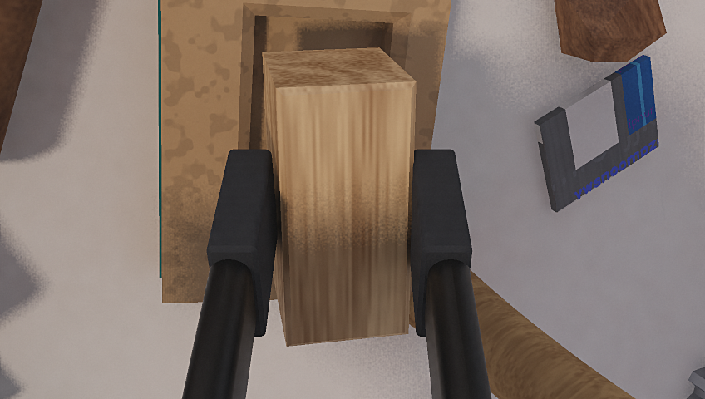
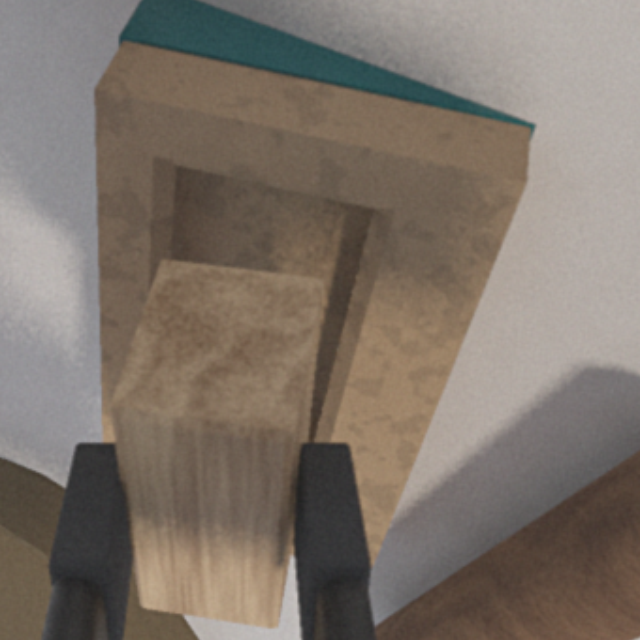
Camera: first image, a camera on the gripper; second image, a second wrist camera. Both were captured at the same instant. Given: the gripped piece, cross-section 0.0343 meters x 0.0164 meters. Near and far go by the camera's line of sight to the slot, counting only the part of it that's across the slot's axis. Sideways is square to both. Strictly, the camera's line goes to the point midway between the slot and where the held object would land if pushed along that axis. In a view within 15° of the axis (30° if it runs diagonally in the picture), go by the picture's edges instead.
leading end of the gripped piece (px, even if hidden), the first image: (322, 164)
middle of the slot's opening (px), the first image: (318, 147)
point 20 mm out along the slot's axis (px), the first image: (345, 196)
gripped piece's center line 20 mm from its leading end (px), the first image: (346, 218)
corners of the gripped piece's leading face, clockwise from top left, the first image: (267, 56), (373, 51), (371, 259), (277, 268)
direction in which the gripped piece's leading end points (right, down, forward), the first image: [-0.18, -0.38, 0.91]
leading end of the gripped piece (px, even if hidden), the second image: (241, 384)
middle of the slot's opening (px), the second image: (249, 337)
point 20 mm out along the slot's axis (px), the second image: (210, 462)
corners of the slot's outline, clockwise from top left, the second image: (171, 175), (371, 220), (309, 460), (158, 425)
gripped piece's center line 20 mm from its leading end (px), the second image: (207, 525)
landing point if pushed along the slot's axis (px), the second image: (255, 338)
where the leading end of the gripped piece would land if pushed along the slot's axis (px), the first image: (313, 147)

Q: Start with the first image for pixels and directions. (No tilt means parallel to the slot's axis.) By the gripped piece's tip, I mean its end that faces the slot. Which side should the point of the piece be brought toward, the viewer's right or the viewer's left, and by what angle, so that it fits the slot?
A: The viewer's left, 1.6°

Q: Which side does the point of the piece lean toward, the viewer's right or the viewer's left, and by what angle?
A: The viewer's right, 1.6°

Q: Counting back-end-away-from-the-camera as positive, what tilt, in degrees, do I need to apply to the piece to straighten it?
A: 2.0 degrees

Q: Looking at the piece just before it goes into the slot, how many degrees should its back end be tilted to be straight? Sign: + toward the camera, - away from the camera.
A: -2.0°

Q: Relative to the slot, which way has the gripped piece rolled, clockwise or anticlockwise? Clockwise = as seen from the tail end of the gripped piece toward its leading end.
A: anticlockwise

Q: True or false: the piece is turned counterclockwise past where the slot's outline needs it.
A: True

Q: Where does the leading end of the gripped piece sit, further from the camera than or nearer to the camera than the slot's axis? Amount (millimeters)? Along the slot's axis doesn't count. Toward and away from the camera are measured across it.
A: 0 mm

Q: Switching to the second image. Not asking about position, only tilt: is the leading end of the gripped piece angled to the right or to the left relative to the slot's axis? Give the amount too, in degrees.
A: left, 2.5°

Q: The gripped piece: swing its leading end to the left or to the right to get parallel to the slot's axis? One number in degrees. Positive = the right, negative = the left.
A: 2.5
